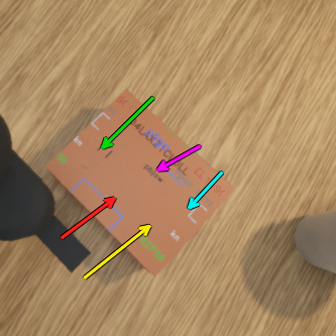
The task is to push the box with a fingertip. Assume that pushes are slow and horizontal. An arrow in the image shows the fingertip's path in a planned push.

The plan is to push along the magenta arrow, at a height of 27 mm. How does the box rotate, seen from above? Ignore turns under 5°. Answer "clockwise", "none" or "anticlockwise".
none
